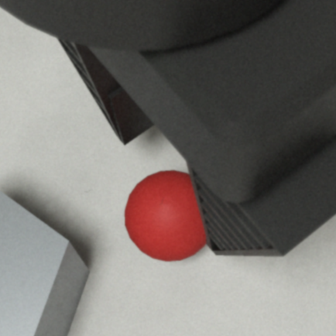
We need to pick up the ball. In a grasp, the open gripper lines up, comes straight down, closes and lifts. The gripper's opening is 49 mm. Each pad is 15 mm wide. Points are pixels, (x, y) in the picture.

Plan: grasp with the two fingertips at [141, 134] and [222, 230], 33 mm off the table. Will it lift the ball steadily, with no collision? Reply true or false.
false
